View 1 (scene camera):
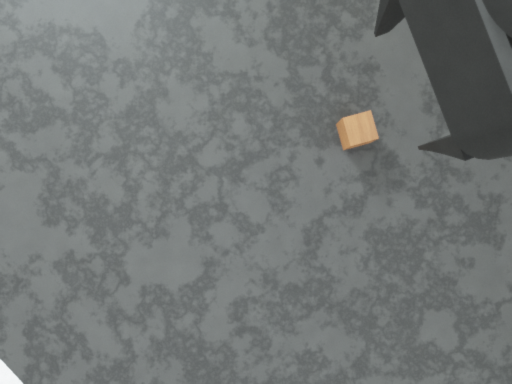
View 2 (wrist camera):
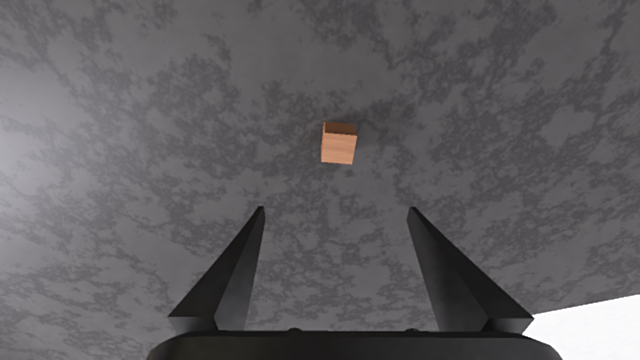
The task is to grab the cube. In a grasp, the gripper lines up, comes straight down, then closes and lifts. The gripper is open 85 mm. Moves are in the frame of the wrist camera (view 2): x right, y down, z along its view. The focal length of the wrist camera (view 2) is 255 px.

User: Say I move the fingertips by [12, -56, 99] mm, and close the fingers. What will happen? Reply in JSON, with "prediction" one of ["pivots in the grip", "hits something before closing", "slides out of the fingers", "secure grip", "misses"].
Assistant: {"prediction": "secure grip"}
